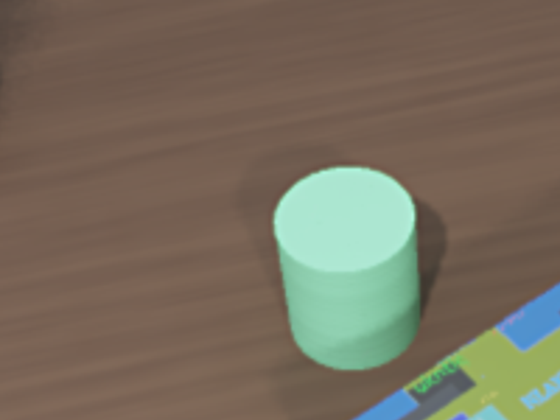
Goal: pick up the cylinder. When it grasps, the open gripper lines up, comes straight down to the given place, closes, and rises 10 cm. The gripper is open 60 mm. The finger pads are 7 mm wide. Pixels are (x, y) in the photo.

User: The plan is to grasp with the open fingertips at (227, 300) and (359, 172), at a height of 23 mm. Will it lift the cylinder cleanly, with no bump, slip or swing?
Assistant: No
